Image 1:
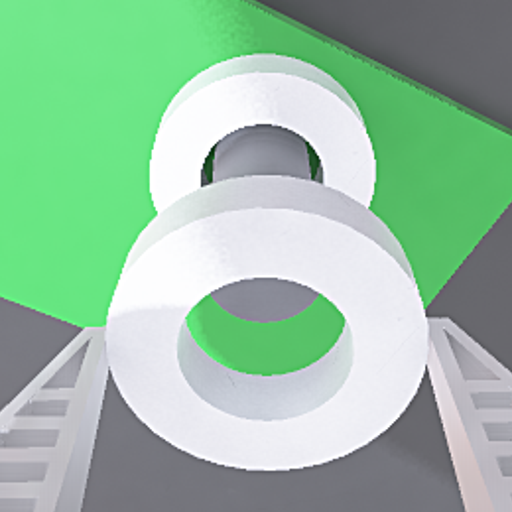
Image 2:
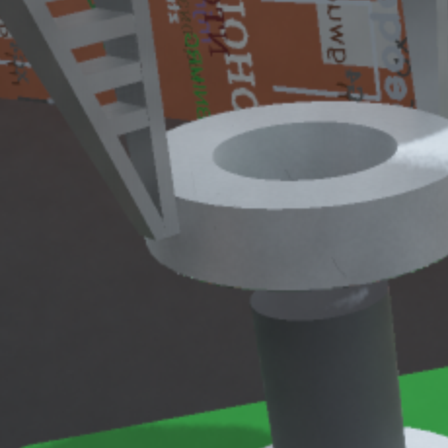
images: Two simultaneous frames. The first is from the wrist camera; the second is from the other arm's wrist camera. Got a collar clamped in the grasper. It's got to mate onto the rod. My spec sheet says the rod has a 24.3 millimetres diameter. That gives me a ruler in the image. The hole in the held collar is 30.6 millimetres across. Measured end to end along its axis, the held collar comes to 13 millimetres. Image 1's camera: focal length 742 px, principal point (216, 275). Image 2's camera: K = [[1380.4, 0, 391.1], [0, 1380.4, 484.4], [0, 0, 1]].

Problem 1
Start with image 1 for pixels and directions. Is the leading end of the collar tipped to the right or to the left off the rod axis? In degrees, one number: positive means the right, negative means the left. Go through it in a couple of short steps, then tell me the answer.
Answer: Leading end at (265, 311)
10 mm back along its center line: (264, 342)
If it were straight, that would be at (266, 345)
The difference has a component of 1.3 px to the left
At about 5.69 px/mm, that's 1.3 / 5.69 = 0.2 mm
Its back end leans asin(0.2 / 10) = 1° that way, so its leading end points to the right
=> +1
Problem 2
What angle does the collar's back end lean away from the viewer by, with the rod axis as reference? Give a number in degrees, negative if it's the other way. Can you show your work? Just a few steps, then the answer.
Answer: If it were straight, the collar would be seen about 37° from end-on
It's seen about 33° from end-on
Its back end leans 37 - 33 = 4° toward the viewer, so its leading end points away from the viewer
=> -4
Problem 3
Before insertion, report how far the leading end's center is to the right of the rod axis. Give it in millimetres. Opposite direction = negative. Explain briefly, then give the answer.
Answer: Leading end at (265, 311), rod at (264, 274)
Gap along the axis ≈ 12.0 mm
Pushed straight on, it lands at (264, 275)
Its miss has a component of 0.5 px to the left
Scale that way ≈ 4.99 px/mm
Offset = 0.5 / 4.99 = 0.1 mm
=> -0.1
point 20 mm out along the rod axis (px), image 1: (266, 337)
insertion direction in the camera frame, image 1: [0.04, -0.56, 0.83]
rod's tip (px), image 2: (319, 292)
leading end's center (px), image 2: (310, 226)
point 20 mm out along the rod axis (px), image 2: (304, 180)
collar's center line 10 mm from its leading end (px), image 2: (306, 168)
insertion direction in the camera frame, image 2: [0.10, 0.86, 0.49]
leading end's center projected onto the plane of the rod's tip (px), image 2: (319, 292)
